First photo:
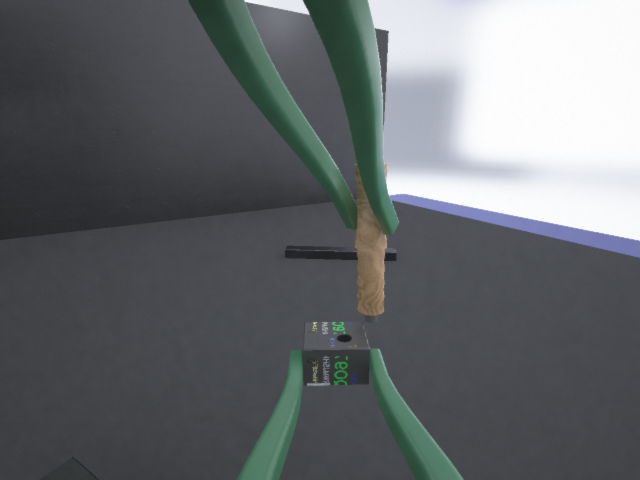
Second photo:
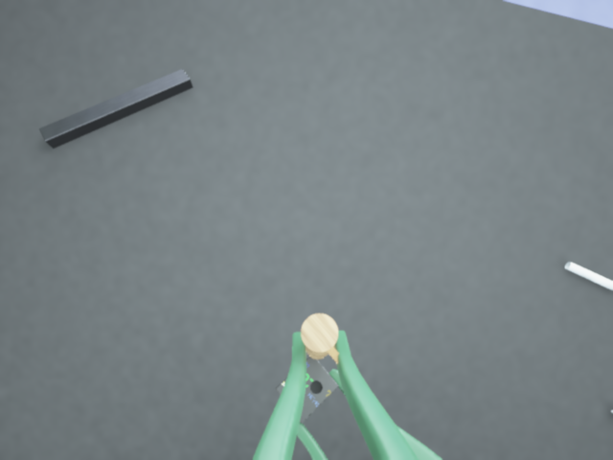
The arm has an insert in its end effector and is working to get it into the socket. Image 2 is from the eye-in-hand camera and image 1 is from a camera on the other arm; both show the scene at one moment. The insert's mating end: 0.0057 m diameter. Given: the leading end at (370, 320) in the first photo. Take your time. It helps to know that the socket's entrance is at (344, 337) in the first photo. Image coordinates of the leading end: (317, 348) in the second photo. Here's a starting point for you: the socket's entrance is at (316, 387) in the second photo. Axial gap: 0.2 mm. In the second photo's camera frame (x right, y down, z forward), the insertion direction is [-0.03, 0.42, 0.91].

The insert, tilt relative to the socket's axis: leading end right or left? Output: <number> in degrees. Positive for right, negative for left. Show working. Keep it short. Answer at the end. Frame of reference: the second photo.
Leading end at (317, 348)
50 mm back along its center line: (318, 337)
If it were straight, that would be at (322, 336)
The difference has a component of 4.1 px left
At about 2.52 px/mm, that's 4.1 / 2.52 = 1.6 mm
Its rear end leans asin(1.6 / 50) = 2° that way, so its leading end points right
So: 2

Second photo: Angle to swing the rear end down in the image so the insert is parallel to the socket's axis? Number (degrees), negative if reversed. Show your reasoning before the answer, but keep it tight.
Leading end at (317, 348)
50 mm back along its center line: (318, 337)
If it were straight, that would be at (322, 336)
The difference has a component of 1.3 px down in the image
At about 2.63 px/mm, that's 1.3 / 2.63 = 0.5 mm
Its rear end leans asin(0.5 / 50) = 1° that way, so its leading end points up in the image
So: -1

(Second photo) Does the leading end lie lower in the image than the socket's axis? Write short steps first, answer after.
Leading end at (317, 348), socket at (316, 387)
Gap along the axis ≈ 0.2 mm
Pushed straight in, it lands at (317, 348)
Its miss has a component of 38.6 px up in the image
Scale that way ≈ 2.07 px/mm
Offset = 38.6 / 2.07 = 18.6 mm
So: no
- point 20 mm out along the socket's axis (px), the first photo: (344, 291)
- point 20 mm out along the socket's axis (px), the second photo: (318, 387)
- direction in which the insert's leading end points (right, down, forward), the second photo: [0.00, 0.41, 0.91]
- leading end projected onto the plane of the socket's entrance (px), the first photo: (370, 320)
